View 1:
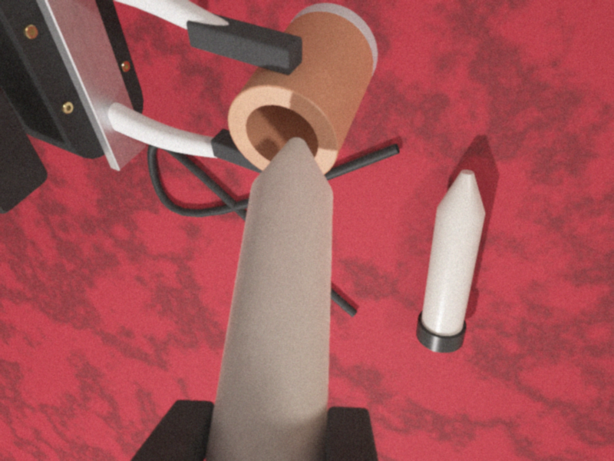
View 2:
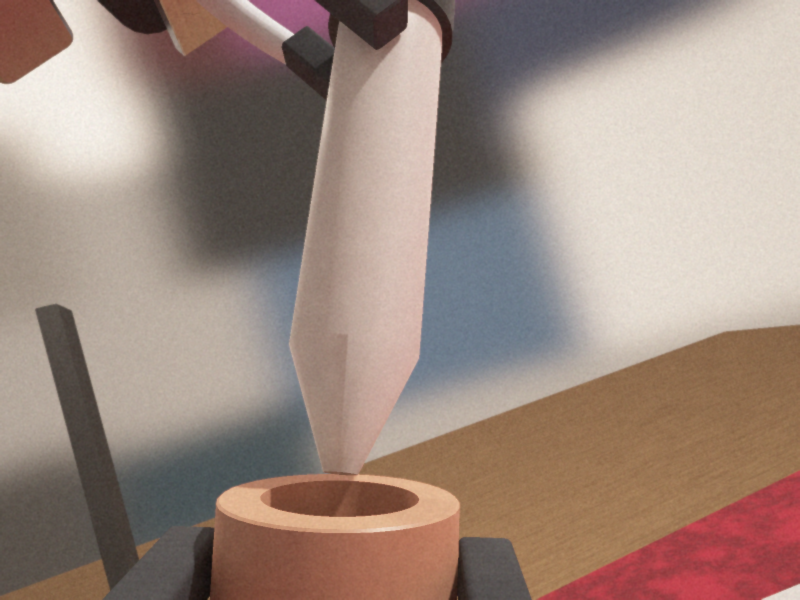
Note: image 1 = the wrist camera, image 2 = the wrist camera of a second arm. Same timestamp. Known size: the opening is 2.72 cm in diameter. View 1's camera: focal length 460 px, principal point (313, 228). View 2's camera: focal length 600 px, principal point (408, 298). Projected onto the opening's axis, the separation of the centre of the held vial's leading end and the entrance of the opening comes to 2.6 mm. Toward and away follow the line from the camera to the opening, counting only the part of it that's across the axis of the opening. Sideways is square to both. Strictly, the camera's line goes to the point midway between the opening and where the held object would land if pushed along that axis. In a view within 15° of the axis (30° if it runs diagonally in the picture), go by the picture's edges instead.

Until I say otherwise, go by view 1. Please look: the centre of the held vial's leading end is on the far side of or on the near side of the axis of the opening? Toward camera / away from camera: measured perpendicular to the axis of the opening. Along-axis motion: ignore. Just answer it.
near side
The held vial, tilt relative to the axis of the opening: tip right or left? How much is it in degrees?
15 deg left
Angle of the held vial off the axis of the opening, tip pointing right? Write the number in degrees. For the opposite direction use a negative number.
-15
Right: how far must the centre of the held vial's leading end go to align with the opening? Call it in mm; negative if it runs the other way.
-5.7
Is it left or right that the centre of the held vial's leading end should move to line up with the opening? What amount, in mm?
5.7 mm left
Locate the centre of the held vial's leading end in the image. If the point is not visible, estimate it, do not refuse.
(296, 144)
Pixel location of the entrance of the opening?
(281, 138)
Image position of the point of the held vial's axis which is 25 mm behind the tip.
(291, 200)
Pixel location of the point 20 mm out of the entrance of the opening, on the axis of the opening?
(260, 175)
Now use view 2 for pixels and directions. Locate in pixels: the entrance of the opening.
(340, 496)
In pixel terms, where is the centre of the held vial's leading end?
(340, 473)
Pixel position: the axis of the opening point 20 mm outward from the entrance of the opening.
(346, 379)
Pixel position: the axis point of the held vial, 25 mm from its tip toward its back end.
(355, 343)
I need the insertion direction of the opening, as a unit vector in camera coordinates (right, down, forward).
[-0.04, 0.99, -0.10]
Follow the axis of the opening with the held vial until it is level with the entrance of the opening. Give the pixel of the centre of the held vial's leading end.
(339, 488)
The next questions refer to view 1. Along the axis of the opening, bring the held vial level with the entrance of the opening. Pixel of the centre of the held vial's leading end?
(299, 139)
